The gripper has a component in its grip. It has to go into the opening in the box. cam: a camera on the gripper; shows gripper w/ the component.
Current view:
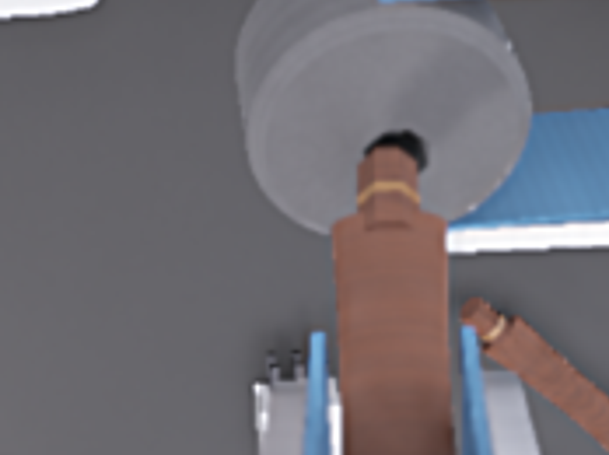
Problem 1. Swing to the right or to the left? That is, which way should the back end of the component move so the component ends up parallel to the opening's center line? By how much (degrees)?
Right, 8°
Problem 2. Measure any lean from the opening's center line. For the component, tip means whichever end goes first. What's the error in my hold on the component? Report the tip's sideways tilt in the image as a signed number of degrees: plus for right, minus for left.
8°
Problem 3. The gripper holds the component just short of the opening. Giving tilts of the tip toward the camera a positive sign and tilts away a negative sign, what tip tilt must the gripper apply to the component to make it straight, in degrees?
+4°
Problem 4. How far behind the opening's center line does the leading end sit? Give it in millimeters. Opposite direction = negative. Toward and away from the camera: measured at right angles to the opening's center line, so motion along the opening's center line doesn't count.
0
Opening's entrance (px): [396, 158]
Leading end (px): [387, 171]
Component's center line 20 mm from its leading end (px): [391, 301]
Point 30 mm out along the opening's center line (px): [459, 368]
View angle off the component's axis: 34°
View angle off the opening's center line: 37°
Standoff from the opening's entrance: 2 mm
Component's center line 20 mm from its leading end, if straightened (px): [426, 305]
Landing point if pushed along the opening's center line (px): [384, 162]
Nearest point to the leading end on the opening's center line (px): [399, 167]
